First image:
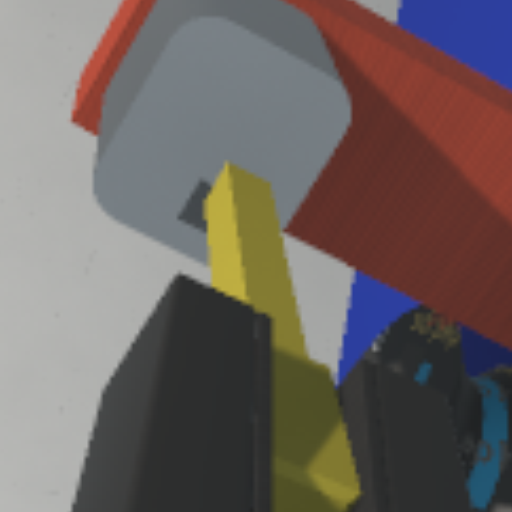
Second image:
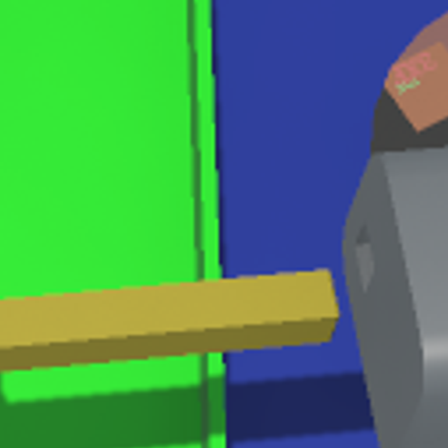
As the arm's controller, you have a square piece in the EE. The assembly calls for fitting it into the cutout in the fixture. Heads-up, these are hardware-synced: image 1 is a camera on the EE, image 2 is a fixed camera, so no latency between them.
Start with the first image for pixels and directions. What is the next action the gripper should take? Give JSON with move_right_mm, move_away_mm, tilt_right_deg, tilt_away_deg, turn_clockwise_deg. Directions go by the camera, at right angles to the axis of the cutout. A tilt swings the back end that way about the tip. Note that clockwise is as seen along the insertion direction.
{"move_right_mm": -4.7, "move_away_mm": 5.0, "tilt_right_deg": 0, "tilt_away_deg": 0, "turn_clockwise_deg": 2}
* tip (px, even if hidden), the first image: (237,190)
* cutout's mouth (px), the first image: (209,209)
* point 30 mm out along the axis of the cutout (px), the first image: (217,291)
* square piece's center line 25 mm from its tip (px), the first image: (247,257)
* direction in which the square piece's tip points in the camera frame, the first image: [-0.08, -0.34, 0.94]
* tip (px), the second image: (331,305)
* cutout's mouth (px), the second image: (364,256)
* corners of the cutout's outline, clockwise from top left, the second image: (364,219), (374,268), (364,293), (354,245)
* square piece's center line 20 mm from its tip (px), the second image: (191,318)
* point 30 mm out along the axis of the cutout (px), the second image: (154,275)
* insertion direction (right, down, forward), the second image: [1.00, -0.09, 0.04]
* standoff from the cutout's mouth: 5.8 mm
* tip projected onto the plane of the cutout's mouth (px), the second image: (372,302)
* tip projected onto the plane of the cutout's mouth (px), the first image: (235,177)
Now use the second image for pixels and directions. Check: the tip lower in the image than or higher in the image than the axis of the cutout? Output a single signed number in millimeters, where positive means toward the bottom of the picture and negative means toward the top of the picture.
6.5
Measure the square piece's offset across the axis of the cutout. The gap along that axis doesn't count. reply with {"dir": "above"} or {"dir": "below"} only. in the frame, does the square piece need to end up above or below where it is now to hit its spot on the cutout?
{"dir": "above"}
